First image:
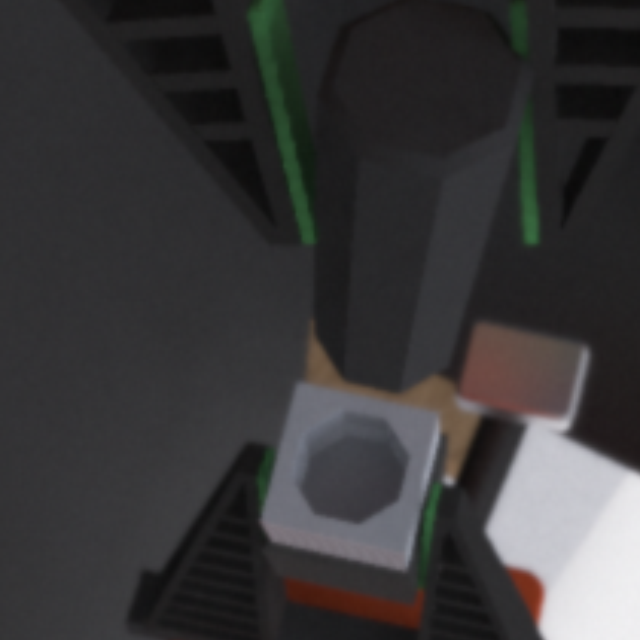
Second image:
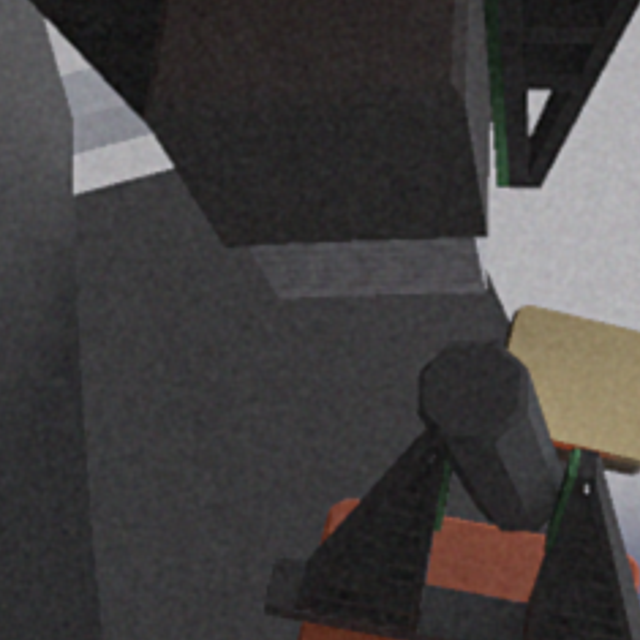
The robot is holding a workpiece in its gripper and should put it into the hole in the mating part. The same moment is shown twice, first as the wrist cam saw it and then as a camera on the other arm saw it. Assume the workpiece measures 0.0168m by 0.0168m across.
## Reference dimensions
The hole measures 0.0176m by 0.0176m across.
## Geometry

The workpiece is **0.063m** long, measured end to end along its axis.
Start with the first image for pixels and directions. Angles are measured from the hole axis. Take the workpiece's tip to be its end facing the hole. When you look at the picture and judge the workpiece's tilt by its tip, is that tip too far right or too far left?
The tip is too far left.
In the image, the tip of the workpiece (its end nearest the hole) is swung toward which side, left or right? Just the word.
left
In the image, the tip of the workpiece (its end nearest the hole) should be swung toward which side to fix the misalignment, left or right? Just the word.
right
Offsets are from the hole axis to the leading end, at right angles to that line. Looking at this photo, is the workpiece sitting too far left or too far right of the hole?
It's sitting too far right.
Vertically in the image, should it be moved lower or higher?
Lower
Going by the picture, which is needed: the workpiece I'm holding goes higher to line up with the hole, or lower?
lower
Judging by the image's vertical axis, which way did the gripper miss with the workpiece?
Up
